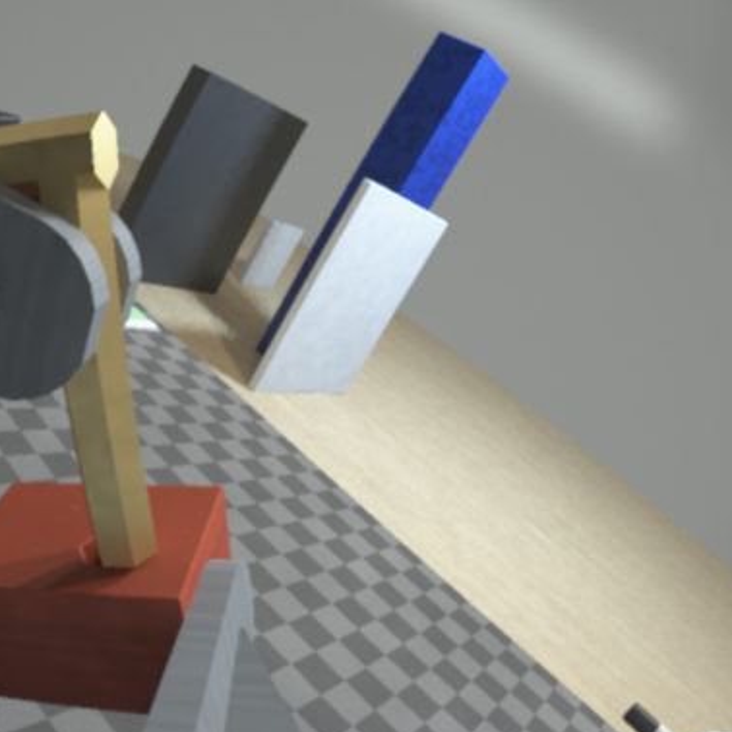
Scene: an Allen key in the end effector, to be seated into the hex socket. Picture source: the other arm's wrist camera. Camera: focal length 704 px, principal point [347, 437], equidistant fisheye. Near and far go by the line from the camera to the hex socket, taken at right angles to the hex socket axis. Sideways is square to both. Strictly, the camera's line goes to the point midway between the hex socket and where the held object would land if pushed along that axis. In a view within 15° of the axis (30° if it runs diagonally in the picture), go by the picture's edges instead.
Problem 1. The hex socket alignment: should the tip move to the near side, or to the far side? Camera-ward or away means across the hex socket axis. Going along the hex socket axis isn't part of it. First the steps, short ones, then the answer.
Tip at [127, 553], hex socket at [113, 546]
Gap along the axis ≈ 0.2 mm
Pushed straight in, it lands at [127, 555]
Its miss has a component of 11.2 px to the near side
Scale that way ≈ 5.16 px/mm
Offset = 11.2 / 5.16 = 2.2 mm
Final answer: far side
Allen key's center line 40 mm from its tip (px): [67, 138]
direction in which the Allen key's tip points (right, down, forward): [0.02, 0.91, 0.42]
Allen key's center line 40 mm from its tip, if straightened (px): [73, 137]
